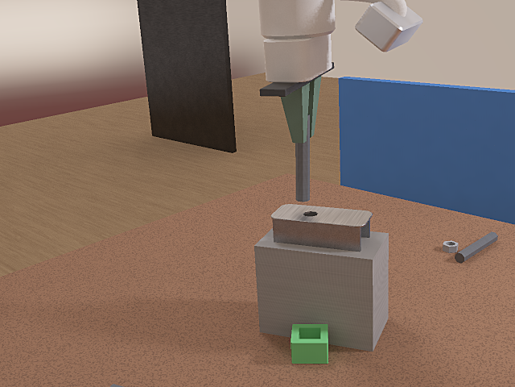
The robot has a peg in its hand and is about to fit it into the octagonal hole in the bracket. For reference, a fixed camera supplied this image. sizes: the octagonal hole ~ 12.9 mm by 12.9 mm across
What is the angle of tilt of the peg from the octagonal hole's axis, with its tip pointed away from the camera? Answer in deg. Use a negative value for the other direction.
-2
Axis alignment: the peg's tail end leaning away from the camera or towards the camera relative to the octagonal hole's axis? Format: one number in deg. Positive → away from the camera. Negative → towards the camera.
2
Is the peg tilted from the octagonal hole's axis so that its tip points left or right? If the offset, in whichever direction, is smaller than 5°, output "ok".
ok
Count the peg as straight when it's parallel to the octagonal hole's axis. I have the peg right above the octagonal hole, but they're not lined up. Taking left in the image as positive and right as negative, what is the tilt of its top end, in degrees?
-2°
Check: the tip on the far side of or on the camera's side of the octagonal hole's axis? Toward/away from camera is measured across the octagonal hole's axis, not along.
far side
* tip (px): (302, 199)
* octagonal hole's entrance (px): (310, 213)
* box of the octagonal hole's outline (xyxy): [303, 211, 317, 216]
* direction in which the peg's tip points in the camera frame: [0.02, 0.96, 0.28]
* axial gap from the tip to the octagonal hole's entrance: 9.0 mm
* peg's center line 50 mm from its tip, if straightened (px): (300, 147)
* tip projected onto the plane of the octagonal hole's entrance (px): (303, 209)
